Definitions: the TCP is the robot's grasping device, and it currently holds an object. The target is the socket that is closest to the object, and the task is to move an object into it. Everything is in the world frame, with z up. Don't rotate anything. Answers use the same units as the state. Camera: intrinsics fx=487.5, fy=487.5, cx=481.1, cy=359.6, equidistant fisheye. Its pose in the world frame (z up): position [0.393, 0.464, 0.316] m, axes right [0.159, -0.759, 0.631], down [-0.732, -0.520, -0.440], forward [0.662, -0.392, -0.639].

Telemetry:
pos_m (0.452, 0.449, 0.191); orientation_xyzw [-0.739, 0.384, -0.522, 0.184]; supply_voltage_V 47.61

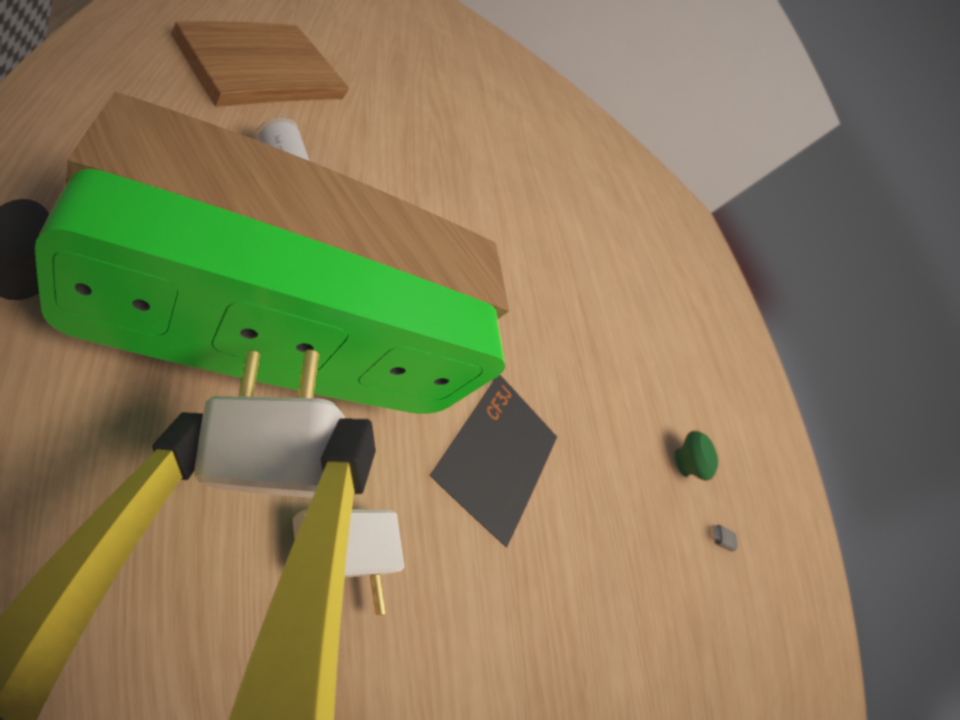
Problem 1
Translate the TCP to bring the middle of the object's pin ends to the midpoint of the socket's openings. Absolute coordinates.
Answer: (0.460, 0.452, 0.184)

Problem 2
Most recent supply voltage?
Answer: 47.61 V

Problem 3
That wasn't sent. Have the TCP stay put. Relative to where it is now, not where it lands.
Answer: (0.000, 0.000, 0.000)
